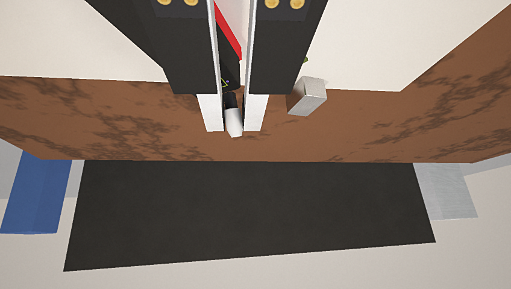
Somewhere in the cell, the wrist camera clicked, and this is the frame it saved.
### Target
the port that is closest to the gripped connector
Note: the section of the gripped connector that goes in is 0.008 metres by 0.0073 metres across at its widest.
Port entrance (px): (219, 83)
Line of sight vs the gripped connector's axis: 79°
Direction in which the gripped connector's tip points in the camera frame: [-0.17, -0.98, -0.03]
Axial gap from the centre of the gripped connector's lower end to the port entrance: 8.6 mm
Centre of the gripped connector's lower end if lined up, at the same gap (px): (219, 93)
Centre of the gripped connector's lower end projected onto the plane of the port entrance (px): (228, 82)
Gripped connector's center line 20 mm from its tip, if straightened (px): (229, 117)
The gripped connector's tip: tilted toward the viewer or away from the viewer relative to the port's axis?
Toward
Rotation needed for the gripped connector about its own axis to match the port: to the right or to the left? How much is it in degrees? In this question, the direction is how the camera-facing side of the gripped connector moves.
Hard to tell from this view: probably between 17° left and 19° right. A closer look or another angle would help.
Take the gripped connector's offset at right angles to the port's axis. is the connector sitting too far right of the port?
yes
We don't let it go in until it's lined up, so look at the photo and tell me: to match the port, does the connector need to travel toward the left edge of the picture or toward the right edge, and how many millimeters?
Toward the left edge, 6.8 mm
